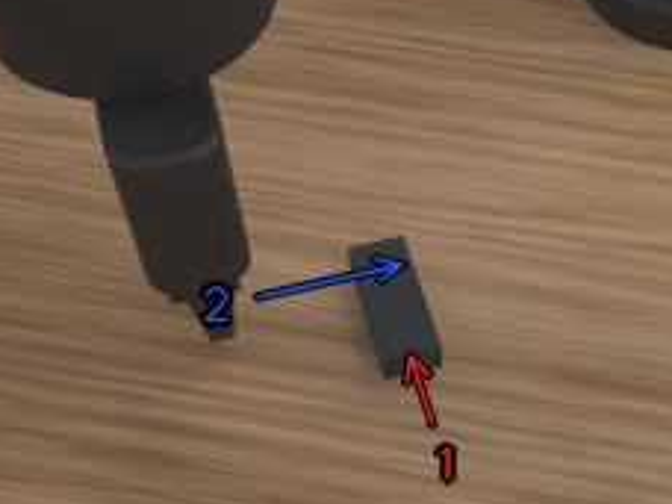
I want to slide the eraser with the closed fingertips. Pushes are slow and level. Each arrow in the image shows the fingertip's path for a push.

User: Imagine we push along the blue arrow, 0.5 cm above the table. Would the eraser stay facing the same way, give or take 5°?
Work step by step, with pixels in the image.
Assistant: The push goes from [257, 297] to [400, 264].
In the image, it goes mostly right.
The center of mass is at [394, 306].
The push's line passes above the center of mass.
Pushing right, above the center of mass, turns it clockwise.
Answer: No.
